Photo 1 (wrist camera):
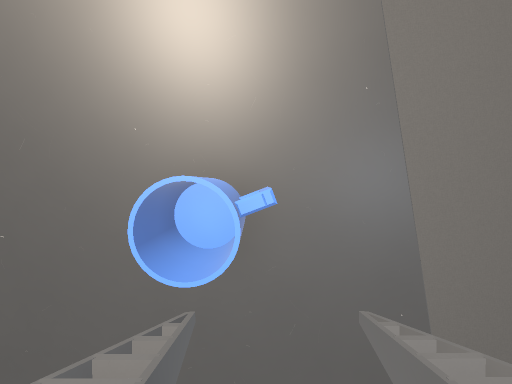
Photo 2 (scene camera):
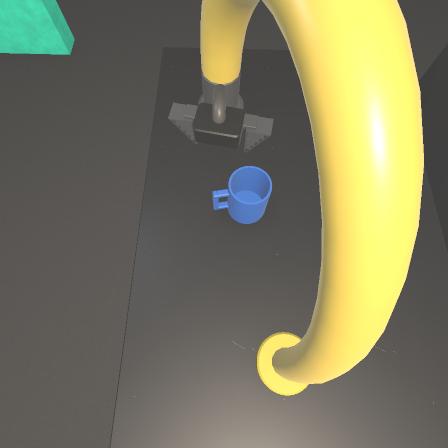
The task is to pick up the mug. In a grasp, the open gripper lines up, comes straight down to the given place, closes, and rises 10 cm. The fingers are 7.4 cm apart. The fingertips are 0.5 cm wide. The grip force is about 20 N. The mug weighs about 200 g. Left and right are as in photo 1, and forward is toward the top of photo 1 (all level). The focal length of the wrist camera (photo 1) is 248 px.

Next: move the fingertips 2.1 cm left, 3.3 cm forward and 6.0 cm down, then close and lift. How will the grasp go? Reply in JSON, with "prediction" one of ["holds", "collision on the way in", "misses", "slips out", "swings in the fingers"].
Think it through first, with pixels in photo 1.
Open fingertips: (185, 222) and (292, 222)
Their height above the table: 7.9 cm
Way in: clear.
The fingers overlap it by 0.8 cm from their tips.
Width at the pads: 0.4 cm
Once gripped, the pads press on it head-on.
Weight: about 200 g
Center of mass: (207, 217), 2.9 cm horizontally from the middle of where it's gripped
The pads can hold that.
Answer: {"prediction": "holds"}

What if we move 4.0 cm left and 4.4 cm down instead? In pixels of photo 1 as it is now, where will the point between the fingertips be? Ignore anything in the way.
(206, 279)

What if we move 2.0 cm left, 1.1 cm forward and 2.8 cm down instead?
(237, 270)

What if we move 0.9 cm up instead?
(279, 328)

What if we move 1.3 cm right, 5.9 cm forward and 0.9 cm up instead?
(312, 187)
